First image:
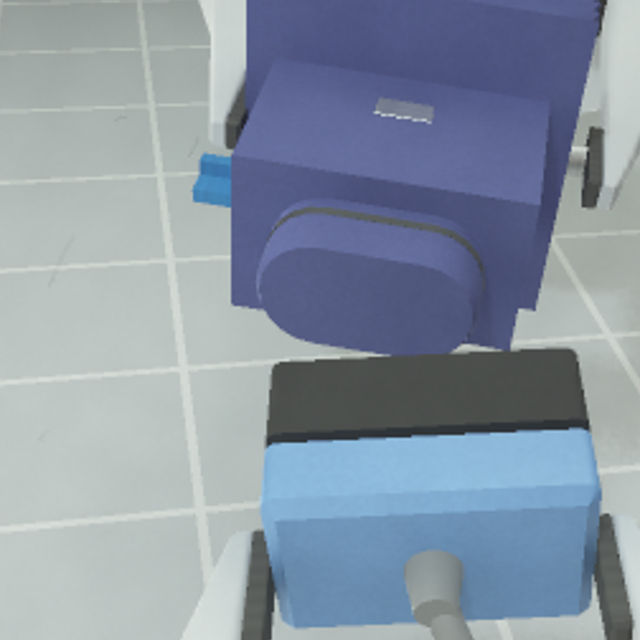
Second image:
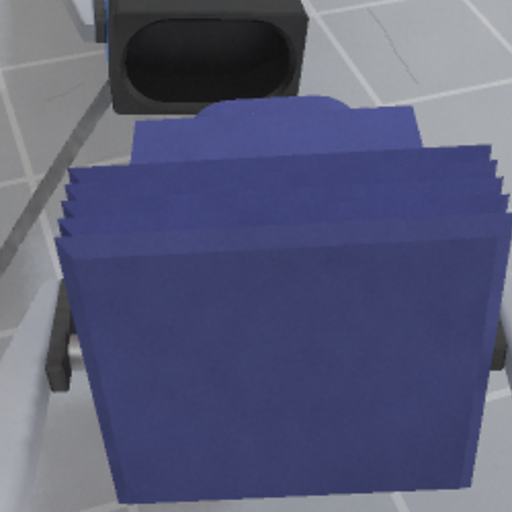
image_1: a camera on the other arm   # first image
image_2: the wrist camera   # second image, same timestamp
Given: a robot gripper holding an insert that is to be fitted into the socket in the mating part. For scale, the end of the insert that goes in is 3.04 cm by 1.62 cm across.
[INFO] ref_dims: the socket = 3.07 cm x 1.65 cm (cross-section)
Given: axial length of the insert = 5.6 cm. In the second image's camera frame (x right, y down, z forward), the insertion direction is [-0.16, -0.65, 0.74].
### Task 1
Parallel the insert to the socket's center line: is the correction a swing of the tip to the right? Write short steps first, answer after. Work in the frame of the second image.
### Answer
Tip at x=273, y=137
50 mm back along its center line: x=287, y=355
If it were straight, that would be at x=344, y=346
The difference has a component of 57.2 px to the left
At about 7.73 px/mm, that's 57.2 / 7.73 = 7.4 mm
Its tail end leans asin(7.4 / 50) = 9° that way, so its tip points to the right
Answer: No
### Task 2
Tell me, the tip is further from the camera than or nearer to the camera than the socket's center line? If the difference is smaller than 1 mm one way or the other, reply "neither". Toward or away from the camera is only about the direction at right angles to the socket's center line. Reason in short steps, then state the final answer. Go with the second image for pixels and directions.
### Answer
The second image: tip at x=273, y=137, socket at x=209, y=65
The first image: tip at x=365, y=305, socket at x=426, y=420
Let g be the gap along the axis, d the offset away from the second image's camera, and s the offset to the right in the second image
s ≈ 6.9 mm
In the second image it looks 14.1 mm out along the axis: 0.49 g + 0.87 d - 0.03 s = 14.1
In the first image it looks 15.8 mm out along the axis: 0.67 g - 0.7 d + 0.26 s = 15.8
Solving: g = 24.0 mm, d = 2.9 mm
Answer: Further
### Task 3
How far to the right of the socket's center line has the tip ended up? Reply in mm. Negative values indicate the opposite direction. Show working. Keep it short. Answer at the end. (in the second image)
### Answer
Tip at x=273, y=137, socket at x=209, y=65
Gap along the axis ≈ 23.9 mm
Pushed straight in, it lands at x=249, y=67
Its miss has a component of 37.5 px to the right
Scale that way ≈ 5.44 px/mm
Offset = 37.5 / 5.44 = 6.9 mm
Answer: 6.9
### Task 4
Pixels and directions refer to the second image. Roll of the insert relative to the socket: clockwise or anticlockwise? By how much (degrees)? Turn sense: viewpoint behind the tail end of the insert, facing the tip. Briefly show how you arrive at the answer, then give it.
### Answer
Across its tip, its midline runs from x=188, y=142 to x=358, y=132
Matched to the socket, that would run from x=188, y=131 to x=357, y=143
So it's rolled about 9° anticlockwise
Answer: Anticlockwise, 9 degrees
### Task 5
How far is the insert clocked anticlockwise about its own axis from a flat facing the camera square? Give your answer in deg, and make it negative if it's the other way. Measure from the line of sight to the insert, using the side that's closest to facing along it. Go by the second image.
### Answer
-1
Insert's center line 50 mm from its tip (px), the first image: x=411, y=126
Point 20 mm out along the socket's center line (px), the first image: x=421, y=318
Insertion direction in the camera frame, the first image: [0.02, 0.74, -0.67]
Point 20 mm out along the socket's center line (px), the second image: x=226, y=123
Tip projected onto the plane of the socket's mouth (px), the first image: x=365, y=425
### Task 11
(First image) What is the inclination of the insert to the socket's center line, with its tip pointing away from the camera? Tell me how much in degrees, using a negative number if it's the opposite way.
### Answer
-2
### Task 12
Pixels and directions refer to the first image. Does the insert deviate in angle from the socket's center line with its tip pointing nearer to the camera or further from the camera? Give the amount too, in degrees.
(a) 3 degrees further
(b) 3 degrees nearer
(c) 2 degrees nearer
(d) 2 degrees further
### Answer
c
